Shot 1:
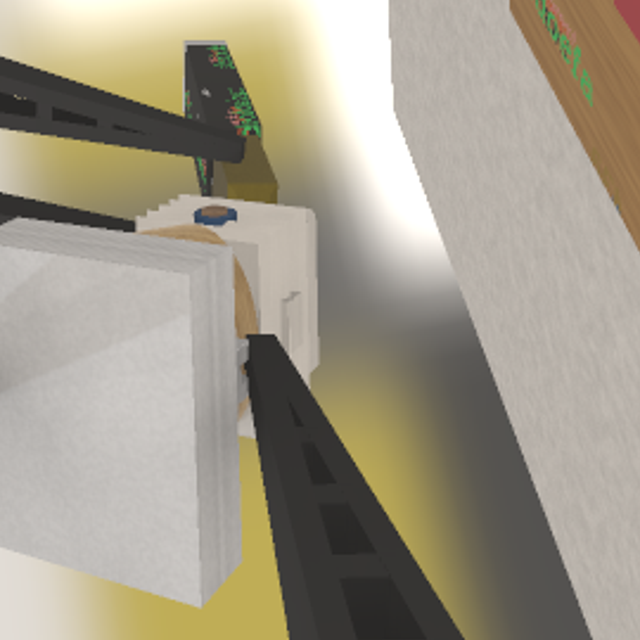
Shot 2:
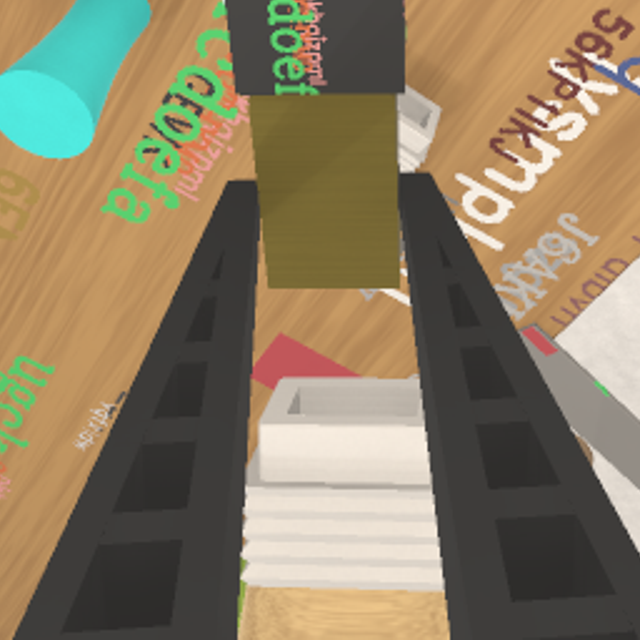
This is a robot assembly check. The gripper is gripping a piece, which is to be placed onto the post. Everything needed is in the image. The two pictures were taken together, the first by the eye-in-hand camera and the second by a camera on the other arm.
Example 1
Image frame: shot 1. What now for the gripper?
Tilt the piece's back end 30° right and 12° farther from the camera, pivoting on its leading end. Turn it 4° clockwise, as seen from its back end. Shift the piece 2.0 mm farther from the camera. Then guide it straight on.
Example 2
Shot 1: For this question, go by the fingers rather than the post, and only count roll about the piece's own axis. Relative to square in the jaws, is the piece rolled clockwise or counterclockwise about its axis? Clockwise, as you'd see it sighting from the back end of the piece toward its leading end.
counterclockwise
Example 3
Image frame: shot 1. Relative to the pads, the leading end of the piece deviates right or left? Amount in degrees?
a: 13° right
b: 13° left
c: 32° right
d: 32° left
c
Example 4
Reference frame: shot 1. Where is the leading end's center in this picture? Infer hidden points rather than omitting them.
(266, 282)
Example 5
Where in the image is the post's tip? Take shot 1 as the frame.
(252, 232)
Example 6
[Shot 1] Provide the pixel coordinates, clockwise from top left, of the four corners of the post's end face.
(237, 195), (269, 195), (267, 269), (235, 269)
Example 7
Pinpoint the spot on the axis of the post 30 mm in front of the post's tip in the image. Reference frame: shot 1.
(271, 295)
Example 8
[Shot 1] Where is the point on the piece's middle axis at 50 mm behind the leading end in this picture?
(102, 402)
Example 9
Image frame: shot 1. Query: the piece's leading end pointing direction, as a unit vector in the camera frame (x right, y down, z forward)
[0.48, -0.14, 0.87]
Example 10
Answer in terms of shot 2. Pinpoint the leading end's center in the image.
(356, 400)
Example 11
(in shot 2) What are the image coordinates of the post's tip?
(336, 270)
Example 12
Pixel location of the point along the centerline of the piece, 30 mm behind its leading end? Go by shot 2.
(360, 593)
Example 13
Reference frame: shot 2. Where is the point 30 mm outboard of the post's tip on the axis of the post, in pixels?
(345, 401)
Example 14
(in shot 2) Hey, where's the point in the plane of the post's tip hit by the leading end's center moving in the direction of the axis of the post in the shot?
(348, 274)
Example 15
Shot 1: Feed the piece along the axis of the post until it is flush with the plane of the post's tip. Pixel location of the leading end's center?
(248, 223)
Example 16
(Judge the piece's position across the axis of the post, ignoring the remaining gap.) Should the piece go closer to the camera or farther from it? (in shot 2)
Farther
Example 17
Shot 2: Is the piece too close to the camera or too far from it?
Too close
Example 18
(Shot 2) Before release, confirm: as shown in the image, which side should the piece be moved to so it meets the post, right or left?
Left
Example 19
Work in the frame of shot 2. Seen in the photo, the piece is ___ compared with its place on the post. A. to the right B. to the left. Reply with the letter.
A
